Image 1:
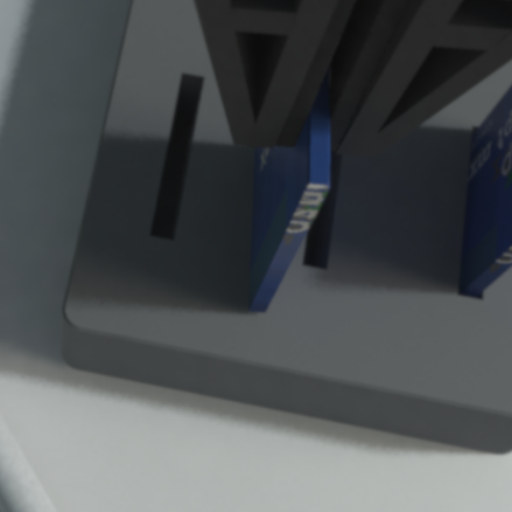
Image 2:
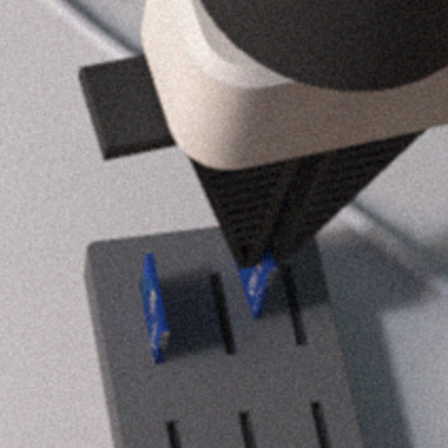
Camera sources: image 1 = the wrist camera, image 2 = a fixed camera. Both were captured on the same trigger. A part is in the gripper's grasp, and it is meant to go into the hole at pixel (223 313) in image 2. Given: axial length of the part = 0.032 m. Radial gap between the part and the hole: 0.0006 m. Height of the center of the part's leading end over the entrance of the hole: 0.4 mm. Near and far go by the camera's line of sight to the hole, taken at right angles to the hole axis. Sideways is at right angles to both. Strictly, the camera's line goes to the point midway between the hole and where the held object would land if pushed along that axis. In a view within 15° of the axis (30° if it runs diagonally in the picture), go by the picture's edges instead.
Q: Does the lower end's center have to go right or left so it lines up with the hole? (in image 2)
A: left
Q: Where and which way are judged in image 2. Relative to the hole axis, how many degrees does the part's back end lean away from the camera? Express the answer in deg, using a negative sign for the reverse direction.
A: -1
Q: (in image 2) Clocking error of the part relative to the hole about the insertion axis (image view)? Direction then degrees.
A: CCW 6 deg
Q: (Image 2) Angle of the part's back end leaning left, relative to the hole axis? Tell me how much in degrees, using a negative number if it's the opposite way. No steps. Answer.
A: -1
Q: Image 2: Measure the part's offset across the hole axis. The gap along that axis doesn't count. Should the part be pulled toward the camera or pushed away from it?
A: pulled
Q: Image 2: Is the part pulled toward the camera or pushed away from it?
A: pushed
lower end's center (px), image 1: (259, 227)
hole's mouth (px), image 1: (326, 181)
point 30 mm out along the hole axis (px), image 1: (404, 41)
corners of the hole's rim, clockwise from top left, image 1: (325, 98), (349, 103), (327, 270), (302, 265)
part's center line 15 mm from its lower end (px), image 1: (283, 167)
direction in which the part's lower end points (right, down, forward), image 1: [0.01, 0.33, 0.94]
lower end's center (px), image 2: (244, 281)
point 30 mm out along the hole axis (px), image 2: (233, 264)
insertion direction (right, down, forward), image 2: [-0.06, 0.51, 0.86]
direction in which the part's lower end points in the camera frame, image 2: [-0.08, 0.50, 0.86]
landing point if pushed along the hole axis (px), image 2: (244, 282)
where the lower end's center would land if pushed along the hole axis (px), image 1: (259, 228)
